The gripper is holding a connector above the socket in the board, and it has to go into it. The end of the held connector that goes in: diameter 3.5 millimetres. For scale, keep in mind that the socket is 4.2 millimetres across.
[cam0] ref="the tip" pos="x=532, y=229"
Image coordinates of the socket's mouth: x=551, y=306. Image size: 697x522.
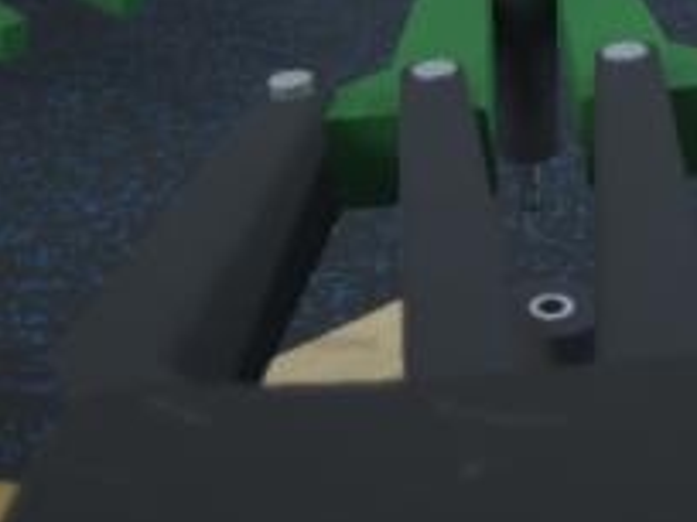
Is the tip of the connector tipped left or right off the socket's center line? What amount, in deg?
0°
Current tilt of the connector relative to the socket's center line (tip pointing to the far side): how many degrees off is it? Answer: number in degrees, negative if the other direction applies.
2
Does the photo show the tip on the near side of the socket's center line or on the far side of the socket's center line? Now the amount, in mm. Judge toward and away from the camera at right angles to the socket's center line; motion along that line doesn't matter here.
10.2 mm to the far side
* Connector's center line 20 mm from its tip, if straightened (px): x=527, y=112
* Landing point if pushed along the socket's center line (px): x=534, y=272
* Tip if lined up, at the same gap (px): x=549, y=261
